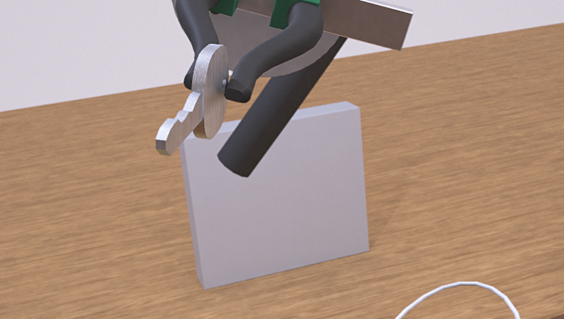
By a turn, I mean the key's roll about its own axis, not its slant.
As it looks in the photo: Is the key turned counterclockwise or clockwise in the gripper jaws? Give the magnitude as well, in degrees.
11° counterclockwise
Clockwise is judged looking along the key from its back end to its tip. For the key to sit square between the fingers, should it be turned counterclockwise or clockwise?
Counterclockwise
